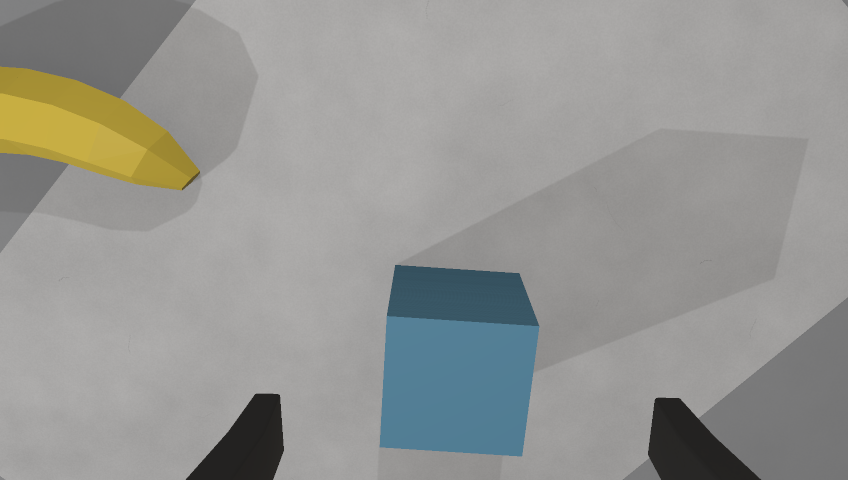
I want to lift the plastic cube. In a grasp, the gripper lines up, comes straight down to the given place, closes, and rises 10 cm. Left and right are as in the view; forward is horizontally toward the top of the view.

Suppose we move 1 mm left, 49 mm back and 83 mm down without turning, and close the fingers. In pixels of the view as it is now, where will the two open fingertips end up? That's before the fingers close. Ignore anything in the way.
[332, 411] and [571, 414]

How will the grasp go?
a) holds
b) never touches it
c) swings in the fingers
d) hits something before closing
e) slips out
a

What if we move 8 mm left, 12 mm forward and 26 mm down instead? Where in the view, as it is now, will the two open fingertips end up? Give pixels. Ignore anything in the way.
[271, 340] and [598, 343]

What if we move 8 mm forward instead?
[280, 396] and [654, 400]

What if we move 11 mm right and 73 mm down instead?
[355, 312] and [617, 315]
